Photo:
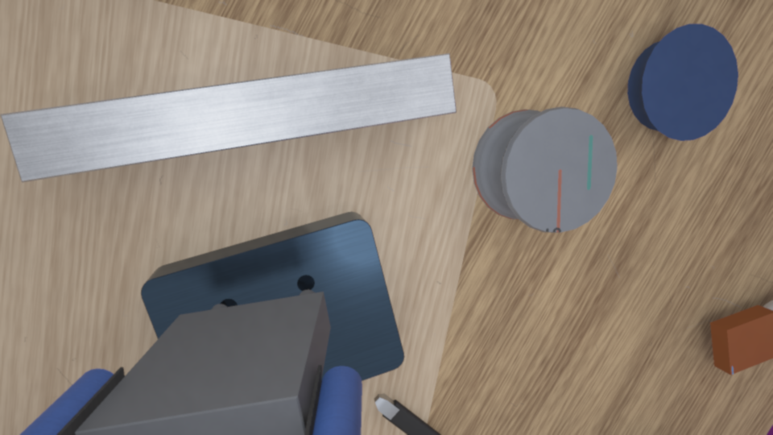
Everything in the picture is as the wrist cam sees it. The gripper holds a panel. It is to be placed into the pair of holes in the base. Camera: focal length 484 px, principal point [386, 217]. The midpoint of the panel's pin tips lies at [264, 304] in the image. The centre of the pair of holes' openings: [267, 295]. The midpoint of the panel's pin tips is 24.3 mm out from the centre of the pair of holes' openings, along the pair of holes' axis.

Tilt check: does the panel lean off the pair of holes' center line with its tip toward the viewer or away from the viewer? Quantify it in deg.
4 deg toward
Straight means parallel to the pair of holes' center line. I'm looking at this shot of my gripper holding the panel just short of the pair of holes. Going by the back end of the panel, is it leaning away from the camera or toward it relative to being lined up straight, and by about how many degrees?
Away from the camera, 4°
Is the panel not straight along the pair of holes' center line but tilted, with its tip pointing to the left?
No
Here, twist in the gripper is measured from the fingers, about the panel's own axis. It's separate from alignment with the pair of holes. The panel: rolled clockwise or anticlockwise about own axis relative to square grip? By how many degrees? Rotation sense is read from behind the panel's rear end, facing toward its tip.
9 deg anticlockwise
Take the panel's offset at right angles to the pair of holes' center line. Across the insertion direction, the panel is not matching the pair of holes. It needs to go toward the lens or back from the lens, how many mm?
Back from the lens, 4 mm.
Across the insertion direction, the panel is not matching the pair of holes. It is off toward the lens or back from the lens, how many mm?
Toward the lens, 4 mm.
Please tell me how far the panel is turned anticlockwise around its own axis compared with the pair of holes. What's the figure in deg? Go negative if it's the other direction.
-5
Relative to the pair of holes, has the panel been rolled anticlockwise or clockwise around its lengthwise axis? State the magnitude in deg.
5 deg clockwise
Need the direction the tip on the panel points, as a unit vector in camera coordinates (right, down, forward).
[-0.03, -0.23, 0.97]
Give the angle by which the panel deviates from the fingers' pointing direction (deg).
0
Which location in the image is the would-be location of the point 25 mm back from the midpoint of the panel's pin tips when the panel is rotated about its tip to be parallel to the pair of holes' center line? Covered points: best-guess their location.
[262, 329]
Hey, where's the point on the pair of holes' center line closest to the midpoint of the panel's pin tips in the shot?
[266, 315]
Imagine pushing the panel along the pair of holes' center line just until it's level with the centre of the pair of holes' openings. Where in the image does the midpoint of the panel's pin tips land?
[265, 285]
